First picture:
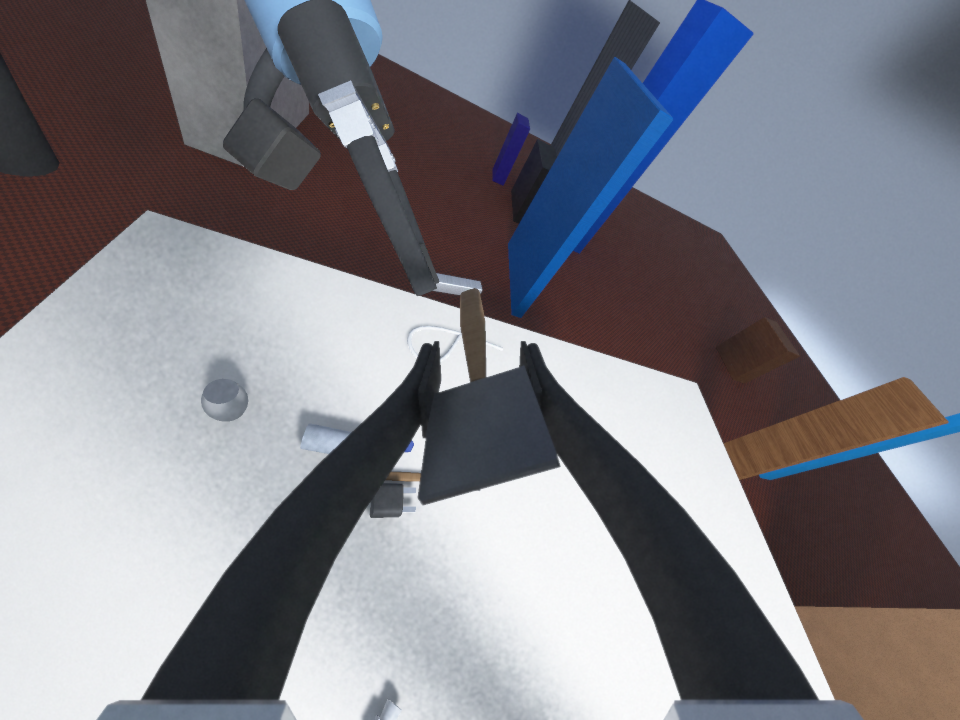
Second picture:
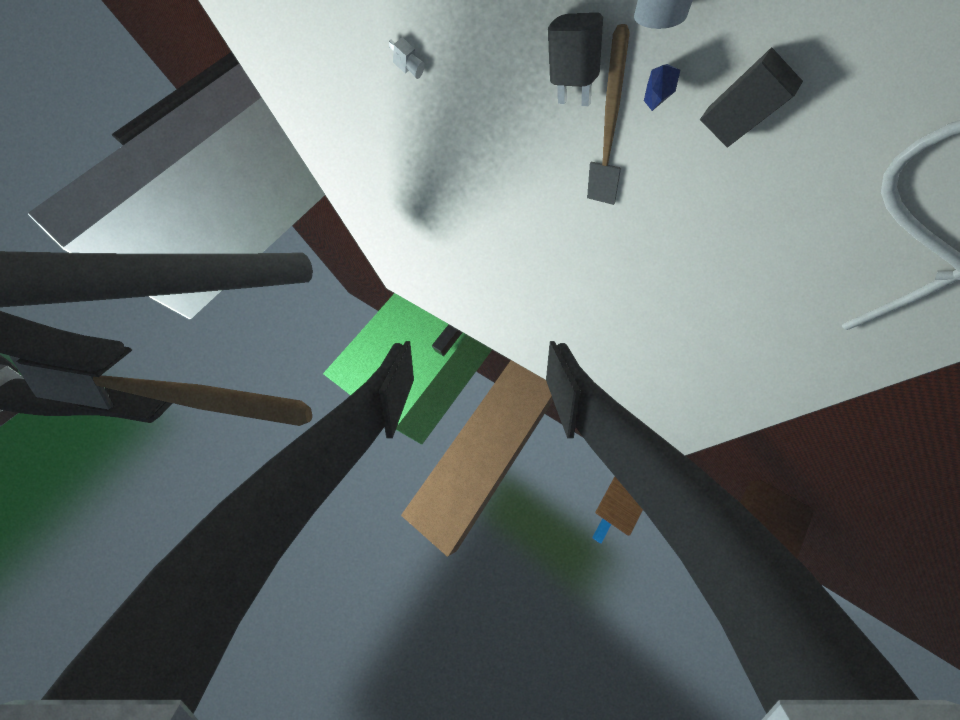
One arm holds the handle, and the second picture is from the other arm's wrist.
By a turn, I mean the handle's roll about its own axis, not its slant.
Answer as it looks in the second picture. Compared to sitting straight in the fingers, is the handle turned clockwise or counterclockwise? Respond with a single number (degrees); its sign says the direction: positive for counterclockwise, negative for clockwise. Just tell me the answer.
-18
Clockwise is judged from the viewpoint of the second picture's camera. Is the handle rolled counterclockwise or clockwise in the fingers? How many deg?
clockwise, 18°
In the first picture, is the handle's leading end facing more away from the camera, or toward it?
away
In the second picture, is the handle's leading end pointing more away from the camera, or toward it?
toward
